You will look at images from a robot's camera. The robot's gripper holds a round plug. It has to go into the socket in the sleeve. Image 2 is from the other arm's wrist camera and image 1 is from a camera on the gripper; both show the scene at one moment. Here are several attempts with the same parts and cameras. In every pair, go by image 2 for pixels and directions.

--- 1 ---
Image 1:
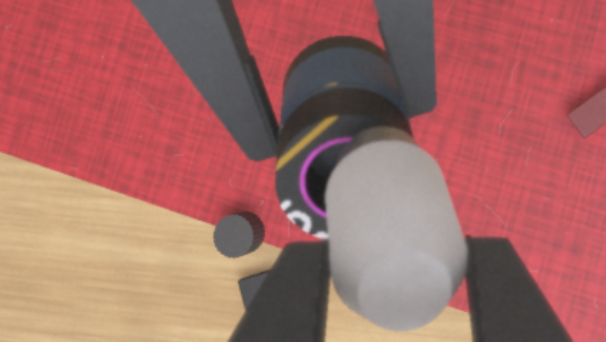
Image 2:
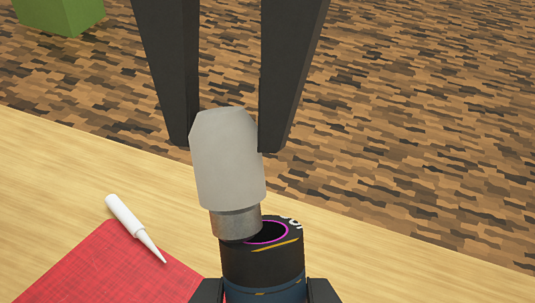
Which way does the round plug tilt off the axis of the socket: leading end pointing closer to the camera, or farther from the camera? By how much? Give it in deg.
farther, 1 degree
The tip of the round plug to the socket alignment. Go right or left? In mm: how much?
right, 7.8 mm
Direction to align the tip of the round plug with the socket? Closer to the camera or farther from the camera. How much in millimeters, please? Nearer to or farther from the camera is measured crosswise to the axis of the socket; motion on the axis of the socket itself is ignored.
farther, 1.9 mm
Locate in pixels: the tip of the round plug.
(238, 234)

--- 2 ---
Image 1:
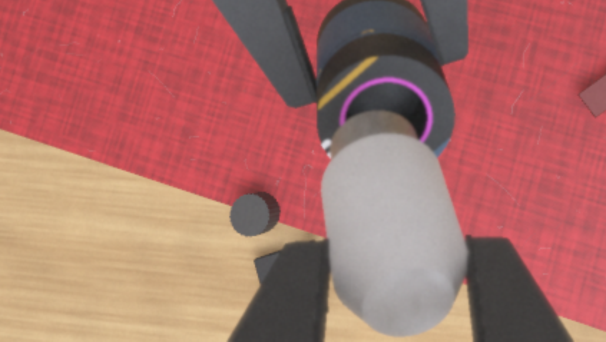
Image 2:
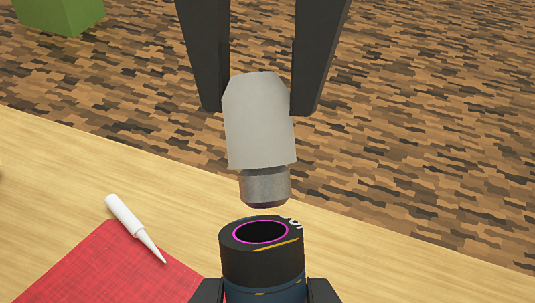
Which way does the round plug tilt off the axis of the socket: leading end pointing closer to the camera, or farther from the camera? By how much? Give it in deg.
closer, 9 degrees
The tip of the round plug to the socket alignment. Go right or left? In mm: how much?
left, 3.1 mm
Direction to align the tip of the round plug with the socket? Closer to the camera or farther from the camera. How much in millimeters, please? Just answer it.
farther, 2.5 mm
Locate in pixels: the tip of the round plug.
(267, 204)

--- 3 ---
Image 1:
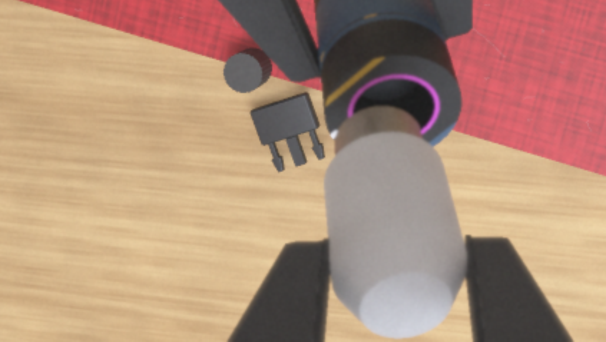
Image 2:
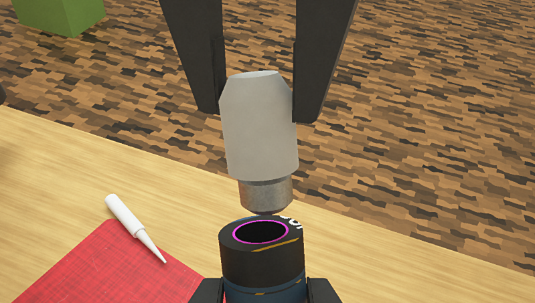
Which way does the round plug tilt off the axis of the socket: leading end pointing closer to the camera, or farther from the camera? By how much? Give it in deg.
farther, 4 degrees
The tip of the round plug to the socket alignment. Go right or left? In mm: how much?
left, 3.2 mm
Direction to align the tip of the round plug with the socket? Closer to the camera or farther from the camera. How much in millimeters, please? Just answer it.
farther, 5.7 mm
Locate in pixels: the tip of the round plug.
(267, 206)

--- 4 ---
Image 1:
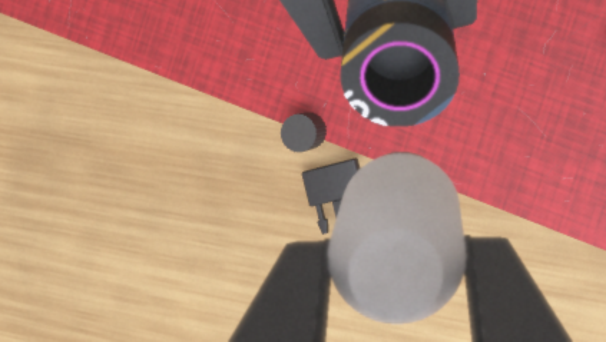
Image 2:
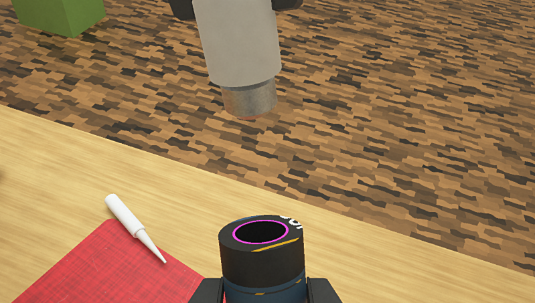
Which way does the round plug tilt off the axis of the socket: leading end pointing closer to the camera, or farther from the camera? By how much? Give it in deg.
farther, 20 degrees
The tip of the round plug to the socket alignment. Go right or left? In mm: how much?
left, 0.8 mm
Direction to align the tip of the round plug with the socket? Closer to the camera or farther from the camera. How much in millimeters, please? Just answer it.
closer, 2.3 mm
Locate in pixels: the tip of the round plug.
(252, 110)

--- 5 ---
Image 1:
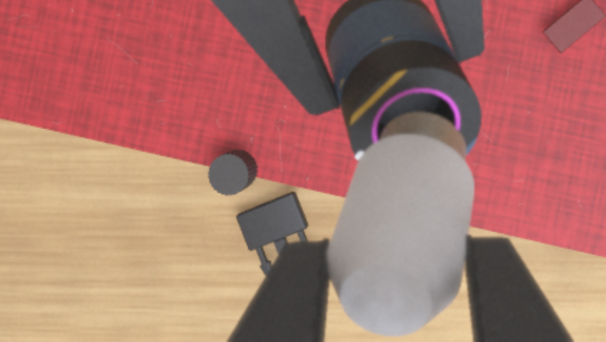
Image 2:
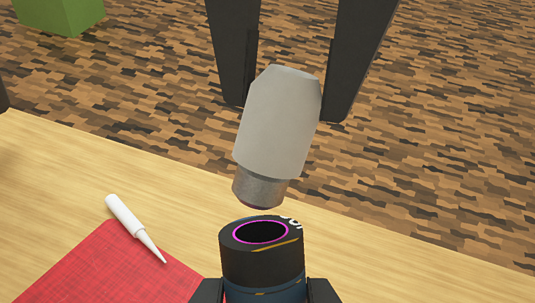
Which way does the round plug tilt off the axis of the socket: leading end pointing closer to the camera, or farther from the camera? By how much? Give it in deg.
farther, 7 degrees
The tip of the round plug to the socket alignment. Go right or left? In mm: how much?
right, 0.9 mm
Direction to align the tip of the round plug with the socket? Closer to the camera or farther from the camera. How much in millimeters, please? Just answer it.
farther, 5.9 mm
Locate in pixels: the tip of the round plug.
(255, 200)
